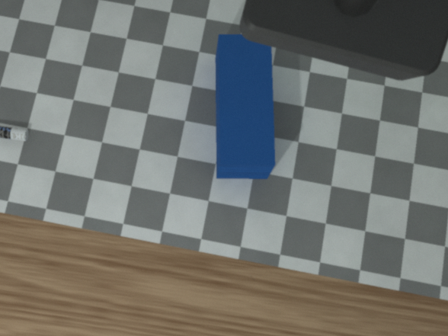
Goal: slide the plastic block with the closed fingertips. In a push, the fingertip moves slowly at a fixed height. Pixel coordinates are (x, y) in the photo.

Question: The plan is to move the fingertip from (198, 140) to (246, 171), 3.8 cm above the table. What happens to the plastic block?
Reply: It slides, and turns counterclockwise by about 20° (seen from above).
